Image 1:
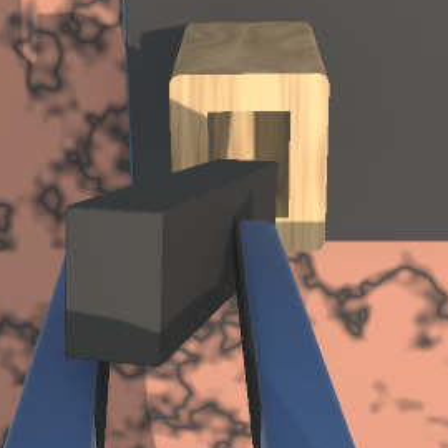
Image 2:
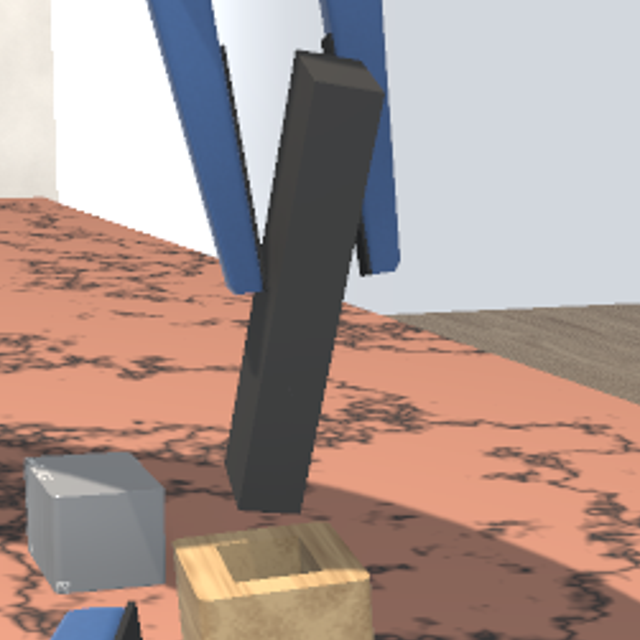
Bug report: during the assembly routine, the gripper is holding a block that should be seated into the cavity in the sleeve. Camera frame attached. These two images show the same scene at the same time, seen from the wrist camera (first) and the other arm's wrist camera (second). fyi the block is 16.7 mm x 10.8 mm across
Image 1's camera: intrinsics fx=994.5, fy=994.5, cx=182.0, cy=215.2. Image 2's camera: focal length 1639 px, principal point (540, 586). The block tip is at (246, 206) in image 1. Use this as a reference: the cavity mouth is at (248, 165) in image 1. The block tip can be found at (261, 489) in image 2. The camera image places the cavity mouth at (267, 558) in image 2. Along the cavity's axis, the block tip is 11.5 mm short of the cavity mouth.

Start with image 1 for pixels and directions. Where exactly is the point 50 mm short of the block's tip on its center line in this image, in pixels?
(172, 251)

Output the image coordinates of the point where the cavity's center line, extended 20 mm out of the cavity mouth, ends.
(249, 203)

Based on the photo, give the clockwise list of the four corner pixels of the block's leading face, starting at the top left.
(218, 158), (278, 161), (274, 255), (215, 250)

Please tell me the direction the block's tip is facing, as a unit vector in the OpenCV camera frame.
[0.25, -0.12, 0.96]

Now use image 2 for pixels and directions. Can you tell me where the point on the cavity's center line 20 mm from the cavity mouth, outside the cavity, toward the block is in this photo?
(258, 448)

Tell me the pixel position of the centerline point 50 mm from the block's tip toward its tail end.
(311, 219)

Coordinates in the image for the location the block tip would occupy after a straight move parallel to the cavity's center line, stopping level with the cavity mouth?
(266, 551)

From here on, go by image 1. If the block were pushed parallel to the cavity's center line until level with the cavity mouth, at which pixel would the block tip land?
(246, 185)

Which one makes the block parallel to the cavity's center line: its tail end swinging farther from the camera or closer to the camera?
Farther

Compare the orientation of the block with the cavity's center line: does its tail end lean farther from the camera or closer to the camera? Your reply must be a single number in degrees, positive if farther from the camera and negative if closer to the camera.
-14.2

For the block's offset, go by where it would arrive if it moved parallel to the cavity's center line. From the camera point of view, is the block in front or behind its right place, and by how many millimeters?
Behind, 3.8 mm

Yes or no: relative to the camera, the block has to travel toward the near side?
Yes

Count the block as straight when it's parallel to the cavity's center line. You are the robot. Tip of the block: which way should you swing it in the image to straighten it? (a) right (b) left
b
